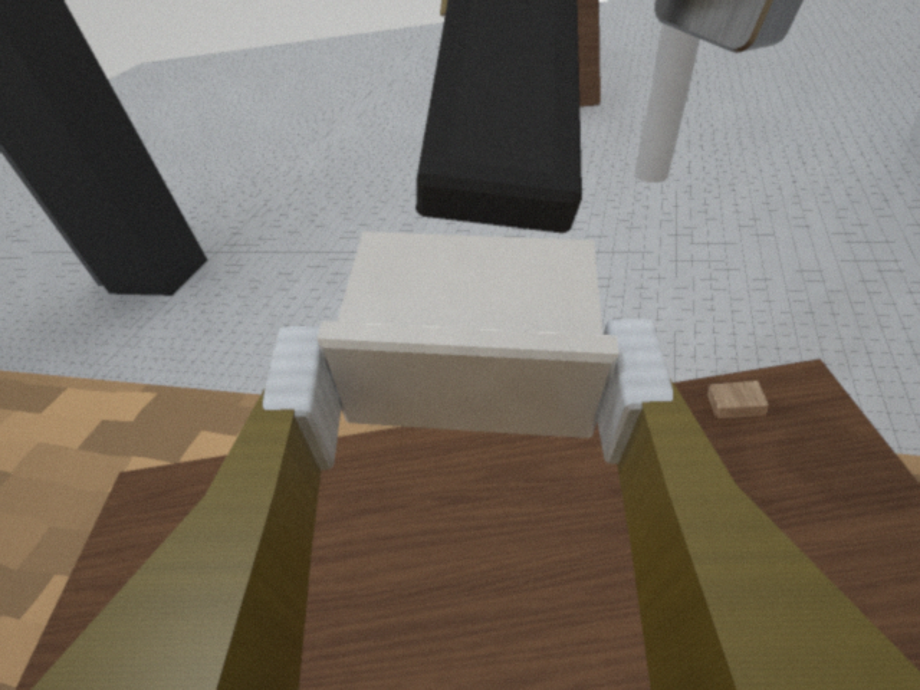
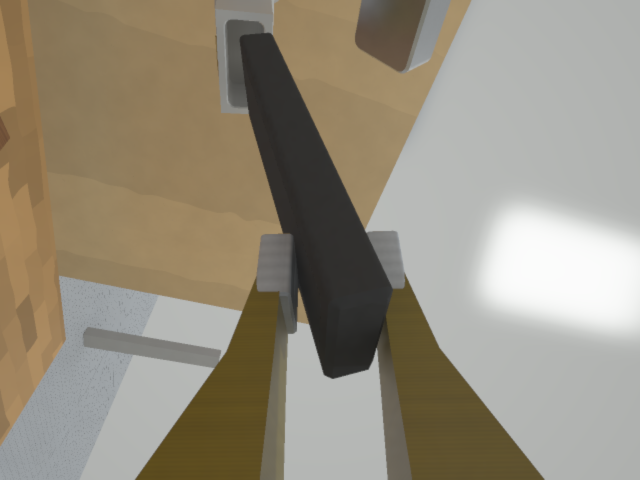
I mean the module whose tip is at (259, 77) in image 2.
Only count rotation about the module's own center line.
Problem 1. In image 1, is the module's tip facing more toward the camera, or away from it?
Toward
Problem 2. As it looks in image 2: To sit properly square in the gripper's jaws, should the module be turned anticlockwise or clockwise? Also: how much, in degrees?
Anticlockwise, 3 degrees
